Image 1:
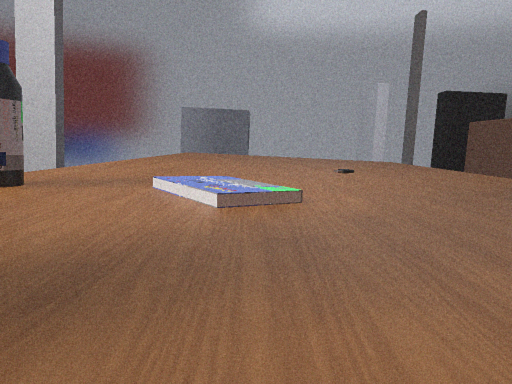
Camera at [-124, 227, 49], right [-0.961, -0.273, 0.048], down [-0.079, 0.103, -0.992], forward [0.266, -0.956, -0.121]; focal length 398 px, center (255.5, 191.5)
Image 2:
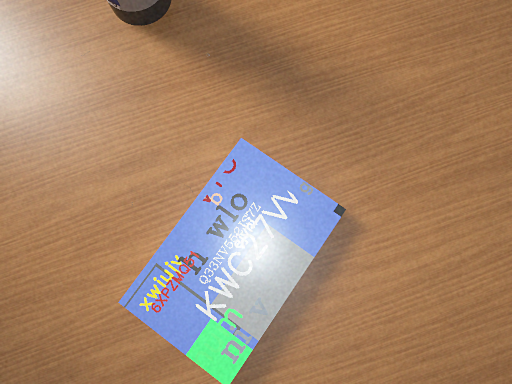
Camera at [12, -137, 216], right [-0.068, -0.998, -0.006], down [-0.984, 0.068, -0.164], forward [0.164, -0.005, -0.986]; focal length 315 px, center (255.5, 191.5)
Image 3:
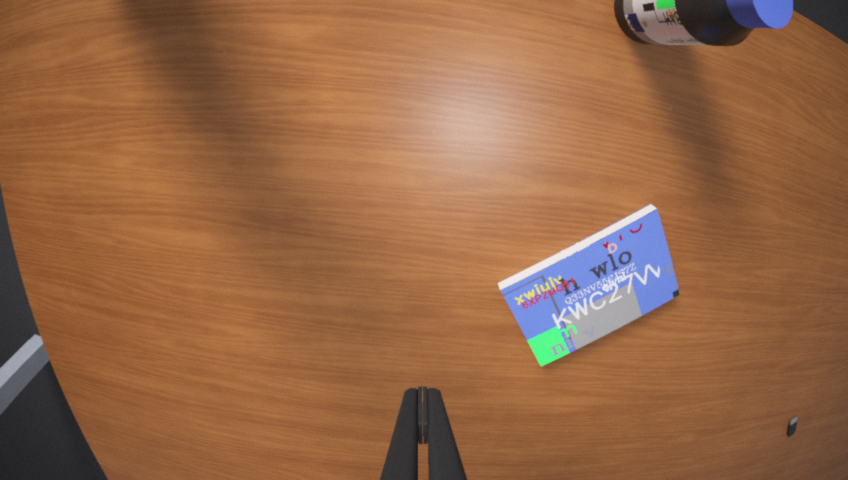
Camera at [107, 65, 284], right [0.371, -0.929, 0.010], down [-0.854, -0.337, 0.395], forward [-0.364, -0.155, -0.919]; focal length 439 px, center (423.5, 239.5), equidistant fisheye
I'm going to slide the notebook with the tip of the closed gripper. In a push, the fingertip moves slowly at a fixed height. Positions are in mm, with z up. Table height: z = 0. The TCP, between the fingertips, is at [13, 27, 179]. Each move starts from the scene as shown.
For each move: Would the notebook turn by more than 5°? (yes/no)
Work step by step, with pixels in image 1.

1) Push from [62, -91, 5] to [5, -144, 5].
Center of mass: [221, 188]
Path: [151, 187] to [231, 187]
Looking along the push, its line passes 16 mm left of the center of mass.
Pushing on the left turns it clockwise.
Answer: yes

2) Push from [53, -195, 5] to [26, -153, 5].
Center of mass: [221, 188]
Path: [205, 179] to [214, 184]
The line of the push goes through the center of mass.
That leaves almost no lever to turn it.
Answer: no

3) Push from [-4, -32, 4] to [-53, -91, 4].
Center of mass: [221, 188]
Path: [190, 203] to [275, 199]
Looking along the push, its line passes 64 mm right of the center of mass.
Pushing on the right turns it counterclockwise.
Answer: yes

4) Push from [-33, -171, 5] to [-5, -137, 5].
Center of mass: [221, 188]
Path: [274, 187] to [238, 188]
Looking along the push, its line passes 1 mm right of the center of mass.
That leaves almost no lever to turn it.
Answer: no

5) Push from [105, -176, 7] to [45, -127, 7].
Center of mass: [221, 188]
Path: [157, 176] to [186, 184]
Looking along the push, its line passes 20 mm right of the center of mass.
Pushing on the right turns it counterclockwise.
Answer: yes

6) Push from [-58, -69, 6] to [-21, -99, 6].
Center of mass: [221, 188]
Path: [276, 201] to [242, 193]
The line of the push goes through the center of mass.
That leaves almost no lever to turn it.
Answer: no

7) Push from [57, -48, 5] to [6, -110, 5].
Center of mass: [221, 188]
Path: [129, 193] to [217, 190]
Looking along the push, its line passes 7 mm right of the center of mass.
Pushing on the right turns it counterclockwise.
Answer: yes

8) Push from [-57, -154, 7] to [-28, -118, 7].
Center of mass: [221, 188]
Path: [294, 189] to [255, 190]
Looking along the push, its line passes 28 mm left of the center of mass.
Pushing on the left turns it clockwise.
Answer: yes
